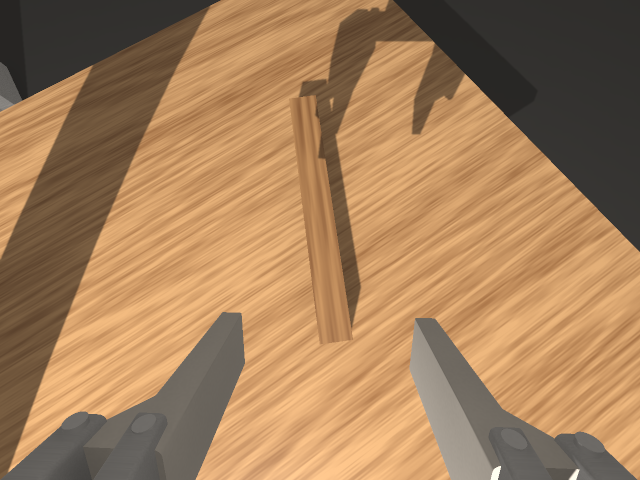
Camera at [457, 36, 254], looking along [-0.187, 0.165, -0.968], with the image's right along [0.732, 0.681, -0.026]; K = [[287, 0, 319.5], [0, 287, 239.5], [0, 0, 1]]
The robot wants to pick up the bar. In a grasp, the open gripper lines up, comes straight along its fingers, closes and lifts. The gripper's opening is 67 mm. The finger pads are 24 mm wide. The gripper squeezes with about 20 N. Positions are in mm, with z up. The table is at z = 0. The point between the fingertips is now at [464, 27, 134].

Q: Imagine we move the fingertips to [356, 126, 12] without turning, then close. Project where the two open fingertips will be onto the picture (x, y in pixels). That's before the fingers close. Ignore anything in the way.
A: [277, 163] and [349, 164]

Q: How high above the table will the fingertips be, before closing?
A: 12 mm

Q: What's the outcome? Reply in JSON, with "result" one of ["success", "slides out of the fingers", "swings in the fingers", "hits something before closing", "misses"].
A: {"result": "success"}

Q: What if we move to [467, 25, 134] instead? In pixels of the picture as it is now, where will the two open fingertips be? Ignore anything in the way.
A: [243, 349] and [413, 354]
